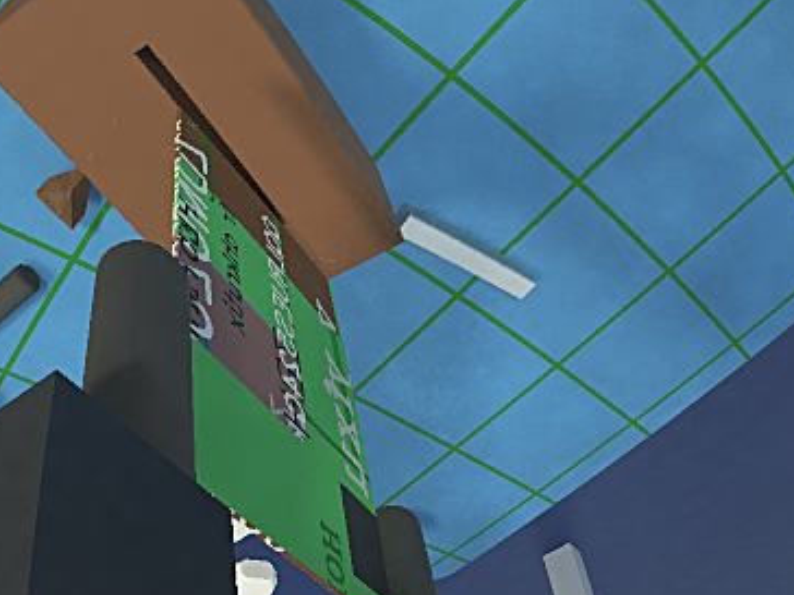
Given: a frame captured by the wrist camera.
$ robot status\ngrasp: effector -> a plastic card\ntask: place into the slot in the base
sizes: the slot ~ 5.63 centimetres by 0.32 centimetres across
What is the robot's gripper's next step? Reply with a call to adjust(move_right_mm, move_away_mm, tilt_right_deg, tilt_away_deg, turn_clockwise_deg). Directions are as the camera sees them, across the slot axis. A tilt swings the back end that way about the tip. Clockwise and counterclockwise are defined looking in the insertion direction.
adjust(-8.6, -2.7, 0, -2, 2)
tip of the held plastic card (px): (260, 202)
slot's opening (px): (216, 142)
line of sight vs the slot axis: 26°
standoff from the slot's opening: 24.2 mm
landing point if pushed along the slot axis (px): (254, 149)
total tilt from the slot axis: 2°
